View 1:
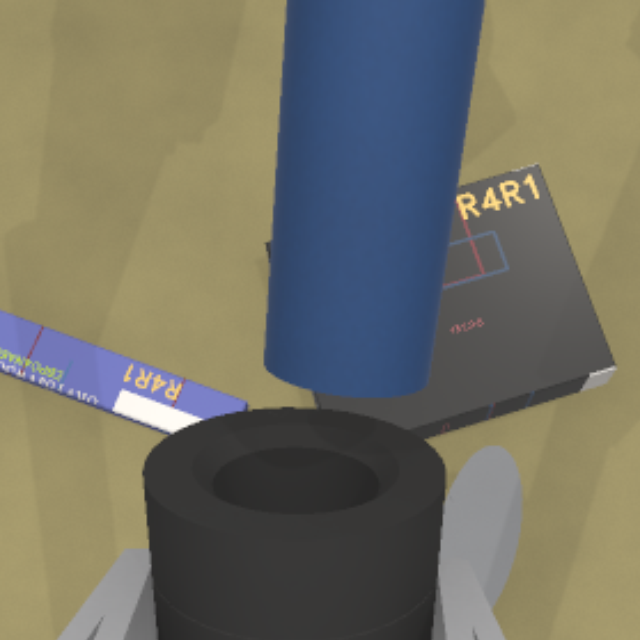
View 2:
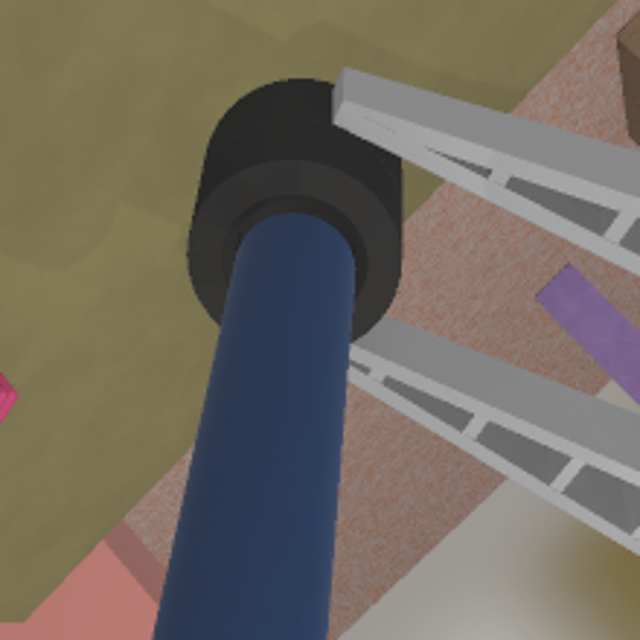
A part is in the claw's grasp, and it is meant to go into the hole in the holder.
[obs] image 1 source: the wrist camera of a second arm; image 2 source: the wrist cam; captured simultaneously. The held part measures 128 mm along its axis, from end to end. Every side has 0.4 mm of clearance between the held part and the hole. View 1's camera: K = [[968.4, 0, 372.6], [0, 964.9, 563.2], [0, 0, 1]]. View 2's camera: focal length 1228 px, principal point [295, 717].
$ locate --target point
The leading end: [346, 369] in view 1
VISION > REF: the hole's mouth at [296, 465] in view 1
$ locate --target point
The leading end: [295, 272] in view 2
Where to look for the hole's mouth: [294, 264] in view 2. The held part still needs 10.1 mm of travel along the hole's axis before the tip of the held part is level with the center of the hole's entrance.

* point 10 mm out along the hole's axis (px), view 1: [296, 373]
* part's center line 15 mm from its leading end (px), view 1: [363, 212]
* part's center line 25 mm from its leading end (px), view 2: [280, 370]
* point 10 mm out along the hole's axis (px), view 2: [289, 304]
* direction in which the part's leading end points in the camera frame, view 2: [0.07, -0.73, 0.68]
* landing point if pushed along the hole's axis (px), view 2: [299, 232]
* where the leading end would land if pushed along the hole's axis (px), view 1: [344, 460]

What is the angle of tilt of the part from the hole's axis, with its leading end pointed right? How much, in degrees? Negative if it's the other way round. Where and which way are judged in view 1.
-4

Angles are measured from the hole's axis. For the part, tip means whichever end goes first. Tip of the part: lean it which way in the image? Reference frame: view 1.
Right

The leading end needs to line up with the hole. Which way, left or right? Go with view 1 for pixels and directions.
left

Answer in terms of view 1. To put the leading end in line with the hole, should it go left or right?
left

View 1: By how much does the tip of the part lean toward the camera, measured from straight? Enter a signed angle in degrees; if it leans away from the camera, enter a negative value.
3°

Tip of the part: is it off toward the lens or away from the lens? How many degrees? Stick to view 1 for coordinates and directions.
Toward the lens, 3°

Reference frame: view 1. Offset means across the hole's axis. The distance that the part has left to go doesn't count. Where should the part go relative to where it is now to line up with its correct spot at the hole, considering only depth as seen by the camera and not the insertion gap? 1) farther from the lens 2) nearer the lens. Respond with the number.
2

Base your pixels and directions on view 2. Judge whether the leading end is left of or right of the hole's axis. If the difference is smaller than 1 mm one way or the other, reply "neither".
neither

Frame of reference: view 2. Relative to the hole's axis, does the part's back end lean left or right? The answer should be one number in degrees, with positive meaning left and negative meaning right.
+1
